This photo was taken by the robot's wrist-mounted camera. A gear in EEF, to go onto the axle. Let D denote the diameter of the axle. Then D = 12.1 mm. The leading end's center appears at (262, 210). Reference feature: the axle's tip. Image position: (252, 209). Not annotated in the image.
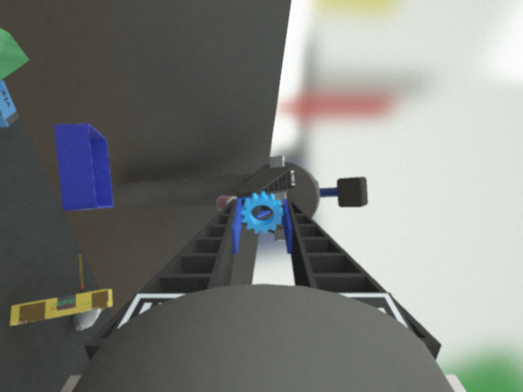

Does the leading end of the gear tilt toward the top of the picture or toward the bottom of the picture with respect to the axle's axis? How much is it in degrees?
up, 26 degrees
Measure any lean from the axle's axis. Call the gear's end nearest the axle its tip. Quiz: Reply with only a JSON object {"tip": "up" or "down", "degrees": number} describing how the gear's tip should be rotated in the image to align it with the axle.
{"tip": "down", "degrees": 26}
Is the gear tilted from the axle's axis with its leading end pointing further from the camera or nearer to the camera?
further
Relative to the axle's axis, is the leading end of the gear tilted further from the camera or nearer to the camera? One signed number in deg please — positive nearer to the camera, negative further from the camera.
-15
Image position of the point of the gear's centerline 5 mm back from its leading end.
(262, 213)
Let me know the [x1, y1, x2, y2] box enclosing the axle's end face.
[244, 200, 260, 217]
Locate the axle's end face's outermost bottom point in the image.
(251, 217)
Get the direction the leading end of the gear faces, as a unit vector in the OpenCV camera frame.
[0.00, -0.40, 0.92]
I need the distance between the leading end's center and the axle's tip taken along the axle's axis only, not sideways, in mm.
14 mm
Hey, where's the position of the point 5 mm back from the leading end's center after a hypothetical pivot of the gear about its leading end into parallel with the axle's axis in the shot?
(264, 210)
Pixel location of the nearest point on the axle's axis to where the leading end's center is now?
(259, 210)
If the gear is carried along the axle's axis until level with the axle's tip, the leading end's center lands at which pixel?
(254, 209)
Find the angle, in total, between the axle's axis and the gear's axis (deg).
30 degrees
